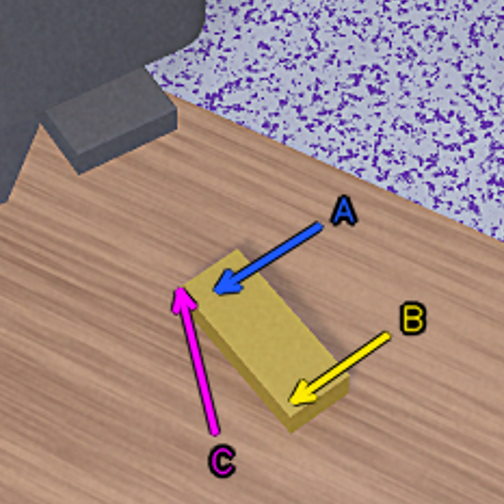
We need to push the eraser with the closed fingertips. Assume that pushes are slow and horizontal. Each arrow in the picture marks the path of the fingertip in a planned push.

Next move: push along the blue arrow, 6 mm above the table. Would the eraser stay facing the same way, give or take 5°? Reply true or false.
false
